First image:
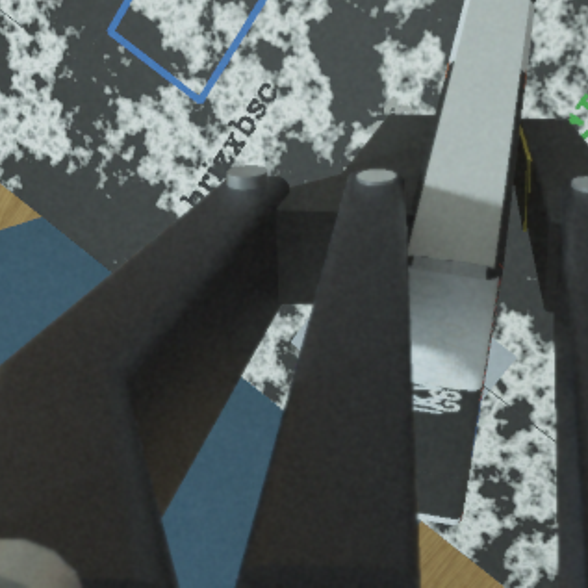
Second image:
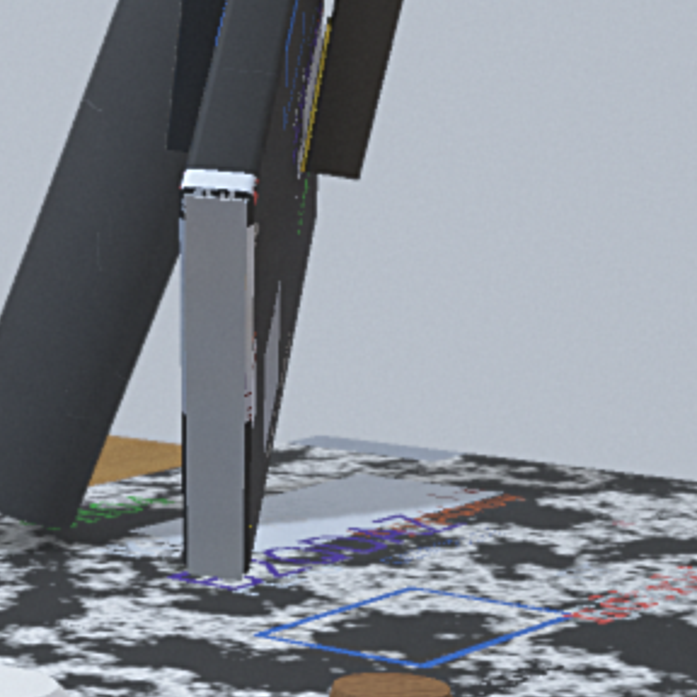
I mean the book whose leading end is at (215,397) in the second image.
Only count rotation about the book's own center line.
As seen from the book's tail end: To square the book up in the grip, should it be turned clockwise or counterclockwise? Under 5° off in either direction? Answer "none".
counterclockwise
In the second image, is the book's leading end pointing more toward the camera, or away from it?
toward
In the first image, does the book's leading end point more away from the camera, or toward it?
away
